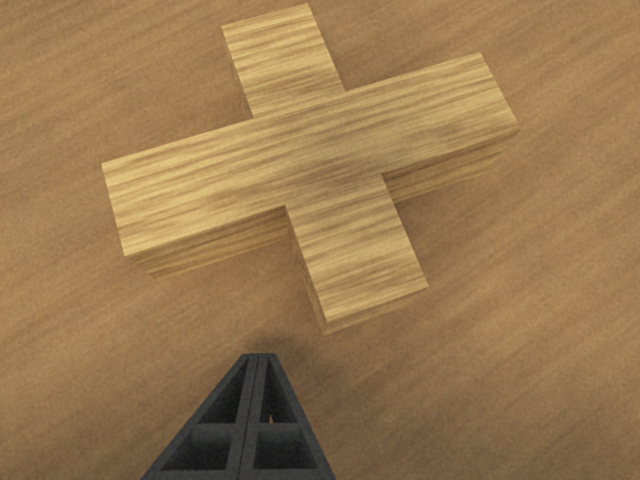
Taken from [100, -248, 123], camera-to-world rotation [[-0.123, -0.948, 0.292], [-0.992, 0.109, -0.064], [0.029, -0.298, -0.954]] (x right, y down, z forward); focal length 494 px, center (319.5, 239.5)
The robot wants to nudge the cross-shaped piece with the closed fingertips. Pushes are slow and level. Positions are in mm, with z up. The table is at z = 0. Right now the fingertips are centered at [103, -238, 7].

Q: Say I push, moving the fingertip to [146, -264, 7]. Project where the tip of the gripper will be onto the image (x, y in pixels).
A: [348, 194]

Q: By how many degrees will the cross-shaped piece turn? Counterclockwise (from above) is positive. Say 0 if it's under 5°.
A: 27

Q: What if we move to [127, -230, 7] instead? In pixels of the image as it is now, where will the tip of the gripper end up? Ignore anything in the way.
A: [216, 283]

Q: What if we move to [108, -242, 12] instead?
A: [274, 356]
